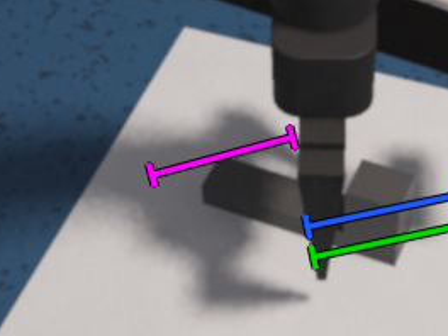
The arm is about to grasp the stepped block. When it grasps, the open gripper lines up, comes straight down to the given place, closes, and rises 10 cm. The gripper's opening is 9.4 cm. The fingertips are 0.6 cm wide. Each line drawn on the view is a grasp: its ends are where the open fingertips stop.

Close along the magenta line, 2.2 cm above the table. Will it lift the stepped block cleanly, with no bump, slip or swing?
No.
